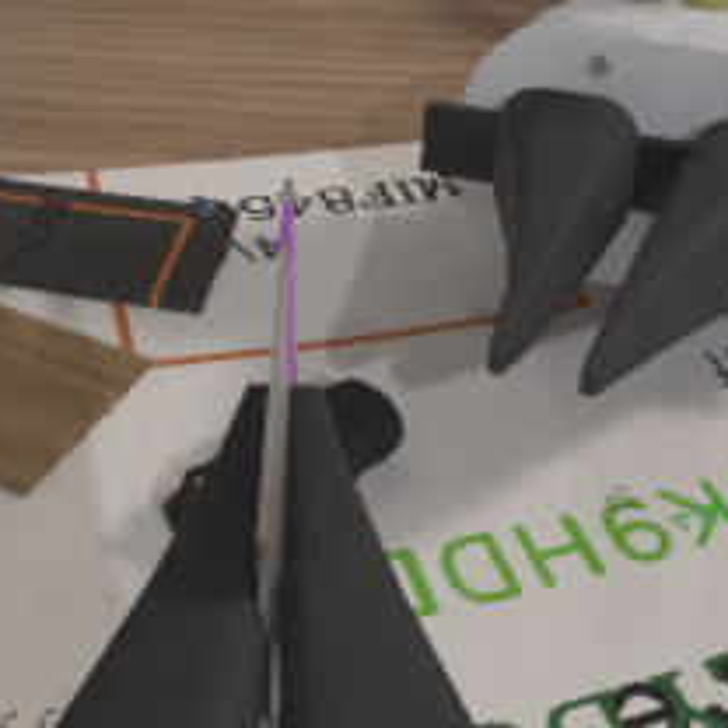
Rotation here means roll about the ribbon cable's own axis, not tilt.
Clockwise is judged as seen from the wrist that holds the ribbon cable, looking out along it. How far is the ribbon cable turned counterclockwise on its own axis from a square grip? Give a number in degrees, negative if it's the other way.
2
